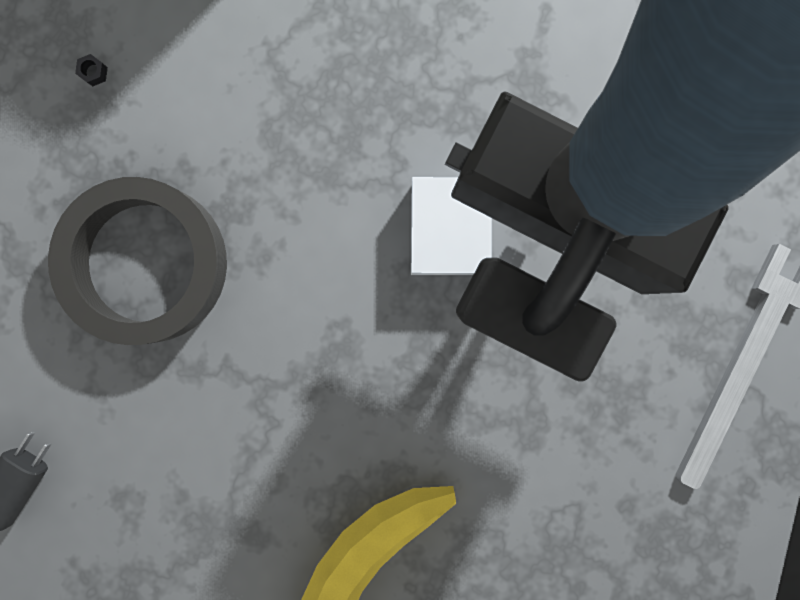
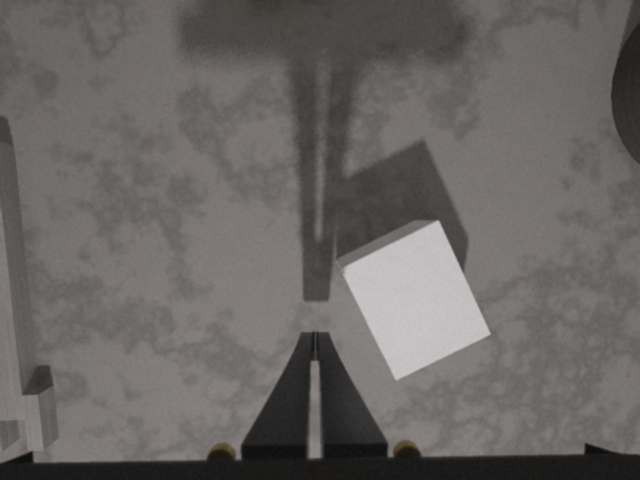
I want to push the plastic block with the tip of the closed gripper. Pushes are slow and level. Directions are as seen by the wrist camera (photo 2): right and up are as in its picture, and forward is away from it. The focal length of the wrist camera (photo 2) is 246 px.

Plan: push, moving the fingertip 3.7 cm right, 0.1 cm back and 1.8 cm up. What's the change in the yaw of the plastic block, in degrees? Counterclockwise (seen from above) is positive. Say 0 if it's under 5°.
0

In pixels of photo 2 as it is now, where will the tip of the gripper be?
[386, 301]
